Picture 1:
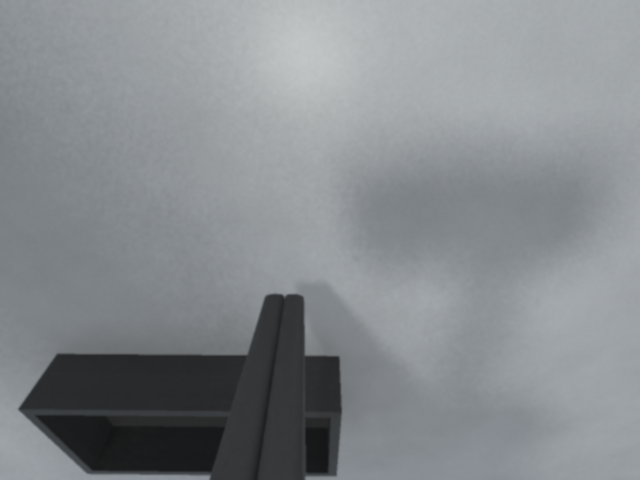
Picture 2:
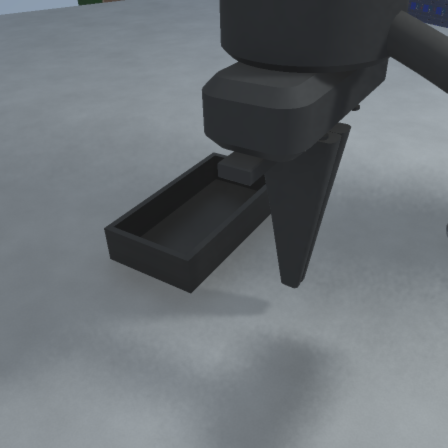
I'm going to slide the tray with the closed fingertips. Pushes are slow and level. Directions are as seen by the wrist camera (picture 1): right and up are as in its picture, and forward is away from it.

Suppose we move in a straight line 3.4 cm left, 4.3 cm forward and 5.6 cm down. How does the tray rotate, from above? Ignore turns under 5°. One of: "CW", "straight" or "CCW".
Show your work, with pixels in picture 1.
The push goes from (285, 302) to (211, 420).
In picture 1, it goes mostly down.
The center of mass is at (207, 410). Projected to the push's height, it's at (200, 437).
The push's line passes through the center of mass.
Pushing down, through the center of mass, slides it with almost no turn.
Answer: straight
